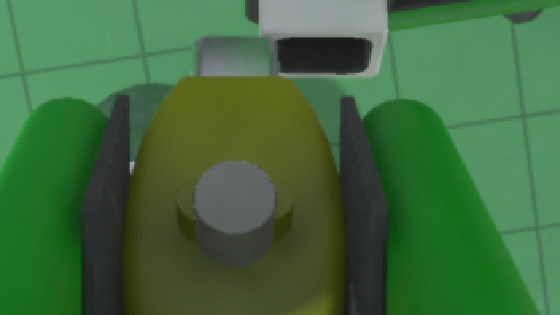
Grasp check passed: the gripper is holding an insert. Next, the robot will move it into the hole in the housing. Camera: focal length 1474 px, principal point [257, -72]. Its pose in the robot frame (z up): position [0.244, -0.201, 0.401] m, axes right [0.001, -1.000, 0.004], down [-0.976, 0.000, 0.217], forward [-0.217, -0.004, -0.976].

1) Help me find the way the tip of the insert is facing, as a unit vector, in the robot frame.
[0.62, 0.00, -0.79]
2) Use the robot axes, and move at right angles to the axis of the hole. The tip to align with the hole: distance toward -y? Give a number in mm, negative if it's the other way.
8.8
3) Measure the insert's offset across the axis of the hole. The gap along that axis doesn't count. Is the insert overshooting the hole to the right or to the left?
left
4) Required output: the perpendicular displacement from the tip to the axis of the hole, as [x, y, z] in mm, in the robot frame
[-1.1, -8.8, -1.4]
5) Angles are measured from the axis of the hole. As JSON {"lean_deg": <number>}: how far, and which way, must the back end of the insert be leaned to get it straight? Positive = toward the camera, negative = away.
{"lean_deg": -12.4}
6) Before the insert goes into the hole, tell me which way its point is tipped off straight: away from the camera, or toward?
Away
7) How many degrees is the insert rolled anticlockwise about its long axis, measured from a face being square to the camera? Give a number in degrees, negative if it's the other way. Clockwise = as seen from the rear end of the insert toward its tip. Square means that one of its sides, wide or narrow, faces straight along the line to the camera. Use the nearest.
0.0
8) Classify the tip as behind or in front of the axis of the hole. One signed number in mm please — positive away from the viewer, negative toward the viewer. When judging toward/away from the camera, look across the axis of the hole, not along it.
-2.0
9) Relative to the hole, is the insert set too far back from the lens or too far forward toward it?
Too far forward toward the lens, 2.0 mm.
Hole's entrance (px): [321, 56]
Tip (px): [235, 58]
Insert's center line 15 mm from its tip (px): [234, 190]
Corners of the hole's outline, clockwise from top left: [276, 38], [371, 38], [363, 73], [274, 72]
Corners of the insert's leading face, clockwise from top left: [194, 35], [276, 35], [274, 81], [196, 80]
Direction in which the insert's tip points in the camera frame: [0.00, -0.77, 0.64]
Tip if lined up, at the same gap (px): [321, 65]
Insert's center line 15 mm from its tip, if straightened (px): [234, 203]
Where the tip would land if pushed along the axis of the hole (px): [235, 49]
